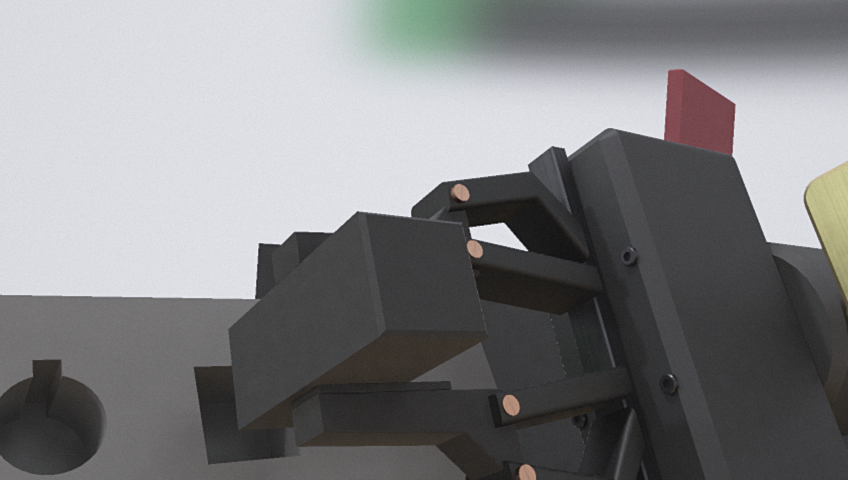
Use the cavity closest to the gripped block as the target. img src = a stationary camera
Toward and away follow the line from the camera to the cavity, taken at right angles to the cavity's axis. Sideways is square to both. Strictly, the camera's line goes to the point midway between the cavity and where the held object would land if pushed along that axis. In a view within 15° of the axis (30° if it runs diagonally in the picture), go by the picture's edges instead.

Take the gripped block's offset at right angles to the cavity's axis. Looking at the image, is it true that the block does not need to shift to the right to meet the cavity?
Yes

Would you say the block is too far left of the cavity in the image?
No

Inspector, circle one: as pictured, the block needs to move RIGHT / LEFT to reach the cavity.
Left

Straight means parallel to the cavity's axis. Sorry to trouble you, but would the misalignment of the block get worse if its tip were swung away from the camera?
Yes

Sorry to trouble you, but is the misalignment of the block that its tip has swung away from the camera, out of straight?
Yes

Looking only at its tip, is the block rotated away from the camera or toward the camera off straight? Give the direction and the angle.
Away from the camera, 6°

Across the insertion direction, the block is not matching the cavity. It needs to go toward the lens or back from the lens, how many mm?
Back from the lens, 1 mm.

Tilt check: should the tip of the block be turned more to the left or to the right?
right
